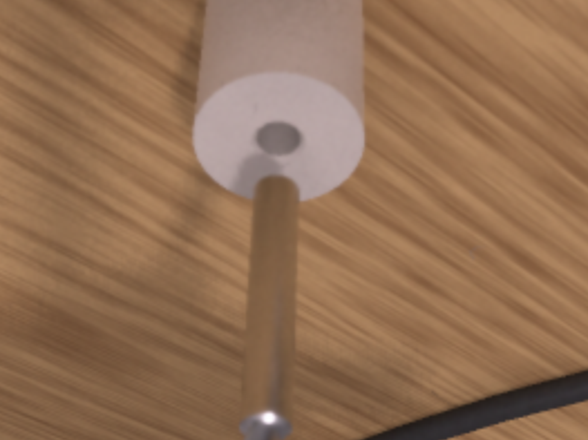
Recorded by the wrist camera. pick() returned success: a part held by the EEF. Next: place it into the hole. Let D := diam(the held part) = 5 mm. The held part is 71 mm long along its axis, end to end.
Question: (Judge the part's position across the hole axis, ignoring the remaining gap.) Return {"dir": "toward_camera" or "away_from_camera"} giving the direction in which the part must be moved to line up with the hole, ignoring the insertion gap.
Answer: {"dir": "away_from_camera"}

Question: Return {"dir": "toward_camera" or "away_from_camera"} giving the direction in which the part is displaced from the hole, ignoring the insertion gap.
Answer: {"dir": "toward_camera"}
